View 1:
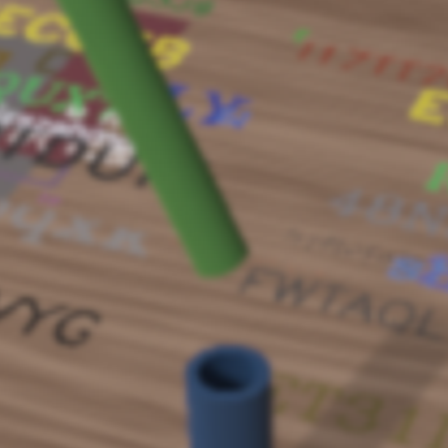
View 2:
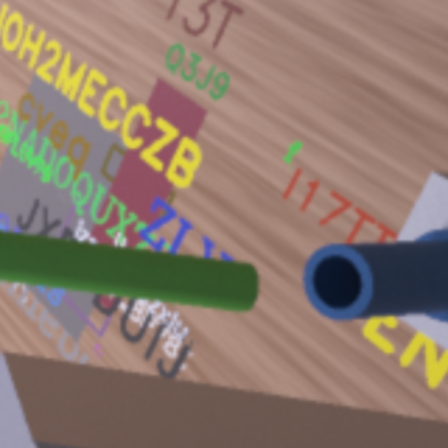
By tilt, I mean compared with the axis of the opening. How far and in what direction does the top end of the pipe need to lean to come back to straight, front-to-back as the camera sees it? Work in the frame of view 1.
6° toward the camera

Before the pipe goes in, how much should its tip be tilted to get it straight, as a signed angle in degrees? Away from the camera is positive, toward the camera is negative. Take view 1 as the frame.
+6°

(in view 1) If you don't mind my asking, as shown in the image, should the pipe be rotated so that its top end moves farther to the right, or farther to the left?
Its top end should move 21° farther to the right.
